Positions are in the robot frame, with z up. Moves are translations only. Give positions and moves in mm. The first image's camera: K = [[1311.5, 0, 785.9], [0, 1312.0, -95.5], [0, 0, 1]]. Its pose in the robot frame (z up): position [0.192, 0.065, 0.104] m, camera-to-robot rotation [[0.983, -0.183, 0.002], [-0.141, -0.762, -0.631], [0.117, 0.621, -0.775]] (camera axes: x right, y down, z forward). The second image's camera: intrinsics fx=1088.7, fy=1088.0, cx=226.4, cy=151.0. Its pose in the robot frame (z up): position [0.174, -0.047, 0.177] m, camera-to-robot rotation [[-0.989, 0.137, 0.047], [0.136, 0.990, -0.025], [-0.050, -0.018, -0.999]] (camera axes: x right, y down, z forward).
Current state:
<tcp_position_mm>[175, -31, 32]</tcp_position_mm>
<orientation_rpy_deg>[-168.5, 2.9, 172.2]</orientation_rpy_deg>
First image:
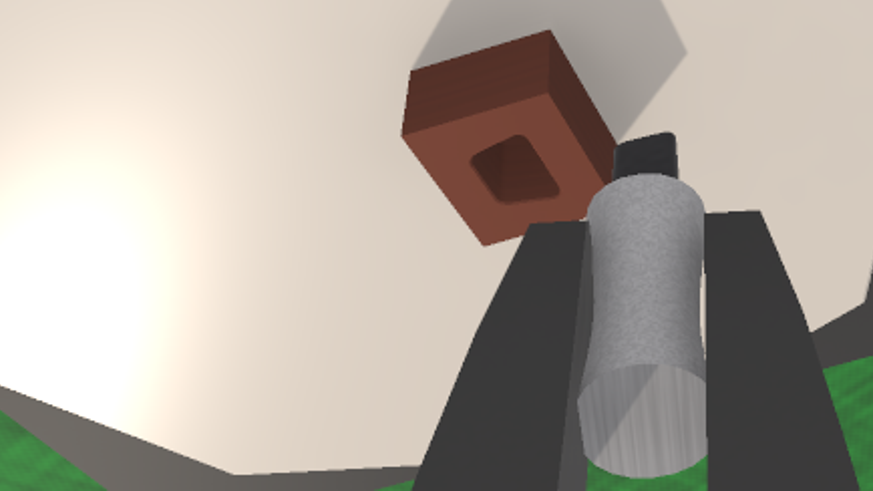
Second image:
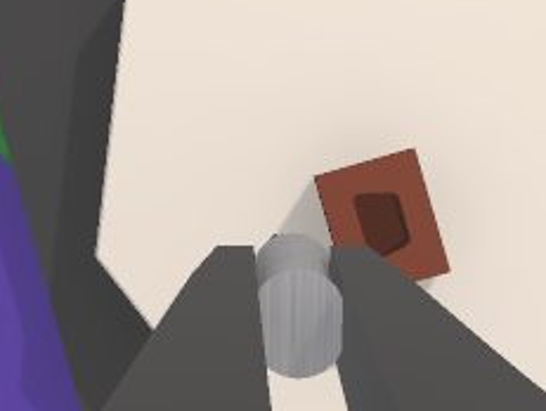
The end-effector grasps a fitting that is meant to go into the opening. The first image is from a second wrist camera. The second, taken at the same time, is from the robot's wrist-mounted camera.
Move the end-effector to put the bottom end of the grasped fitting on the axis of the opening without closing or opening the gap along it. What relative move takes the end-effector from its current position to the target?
[-14, -4, 0]
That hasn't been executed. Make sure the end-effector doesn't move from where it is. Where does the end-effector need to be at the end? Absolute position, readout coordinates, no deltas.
[175, -31, 32]
